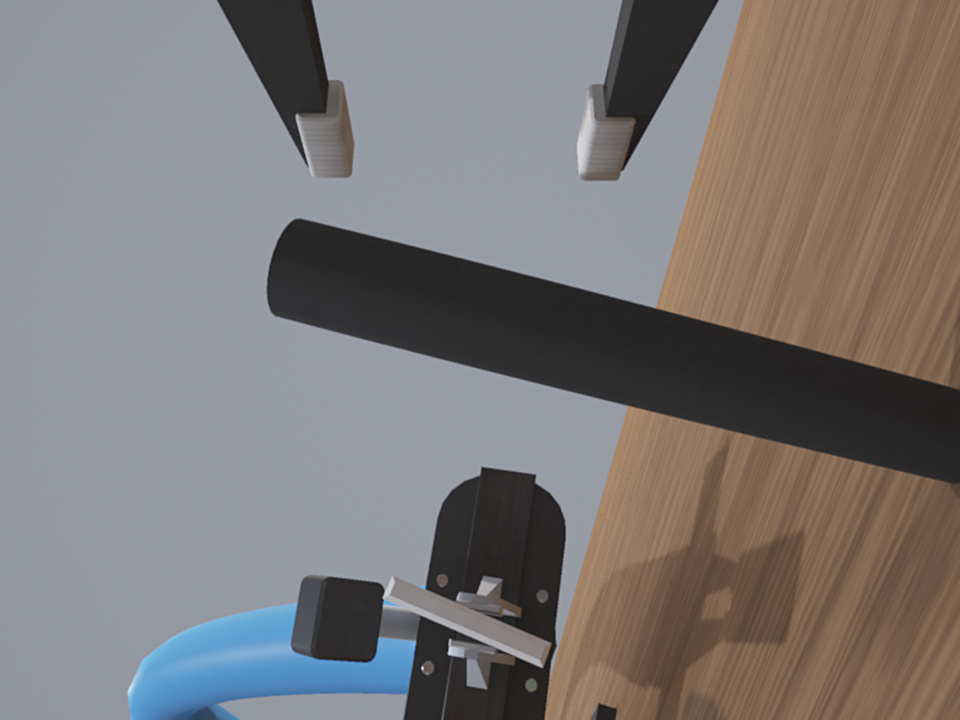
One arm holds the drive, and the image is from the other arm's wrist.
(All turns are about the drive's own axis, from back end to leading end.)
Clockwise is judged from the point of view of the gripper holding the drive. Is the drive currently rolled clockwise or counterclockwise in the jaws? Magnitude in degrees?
Counterclockwise, 13 degrees
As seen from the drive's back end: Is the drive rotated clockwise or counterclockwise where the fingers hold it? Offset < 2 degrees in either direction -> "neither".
Counterclockwise
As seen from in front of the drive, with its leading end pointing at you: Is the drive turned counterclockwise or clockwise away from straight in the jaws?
Clockwise
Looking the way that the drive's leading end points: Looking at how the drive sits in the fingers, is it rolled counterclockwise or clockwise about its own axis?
Counterclockwise
